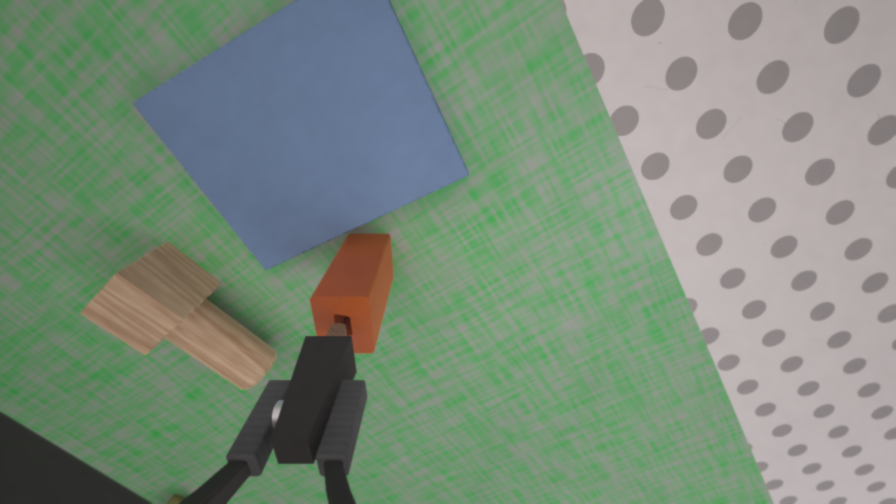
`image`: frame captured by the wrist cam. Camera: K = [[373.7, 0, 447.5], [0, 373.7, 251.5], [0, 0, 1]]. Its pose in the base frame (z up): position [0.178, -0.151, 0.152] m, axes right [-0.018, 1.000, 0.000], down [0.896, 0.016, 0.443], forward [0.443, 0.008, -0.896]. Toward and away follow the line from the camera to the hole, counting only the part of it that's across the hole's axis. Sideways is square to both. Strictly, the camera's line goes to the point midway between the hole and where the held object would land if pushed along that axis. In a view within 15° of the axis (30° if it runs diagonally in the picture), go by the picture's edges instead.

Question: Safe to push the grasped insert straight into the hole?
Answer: Yes. It's lined up and straight, so guide it straight in.
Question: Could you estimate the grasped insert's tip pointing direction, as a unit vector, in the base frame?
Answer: [0.00, 0.00, -1.00]
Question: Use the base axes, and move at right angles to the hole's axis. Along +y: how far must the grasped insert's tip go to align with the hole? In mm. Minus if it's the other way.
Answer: 0.0
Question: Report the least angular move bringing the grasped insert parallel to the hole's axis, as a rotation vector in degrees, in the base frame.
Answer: [0, 0, 0]
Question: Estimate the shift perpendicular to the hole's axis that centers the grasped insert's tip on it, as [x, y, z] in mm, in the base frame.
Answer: [0.0, 0.0, 0.0]
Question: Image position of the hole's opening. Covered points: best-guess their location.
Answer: (343, 326)
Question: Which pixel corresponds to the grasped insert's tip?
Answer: (342, 328)
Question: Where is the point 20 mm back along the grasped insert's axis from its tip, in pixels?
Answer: (324, 372)
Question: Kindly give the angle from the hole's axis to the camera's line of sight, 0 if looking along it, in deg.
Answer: 40
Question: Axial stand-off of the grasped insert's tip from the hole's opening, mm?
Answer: 1.4 mm
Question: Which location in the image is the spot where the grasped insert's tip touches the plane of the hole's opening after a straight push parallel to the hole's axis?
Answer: (343, 326)
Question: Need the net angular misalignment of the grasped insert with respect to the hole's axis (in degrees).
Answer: 0
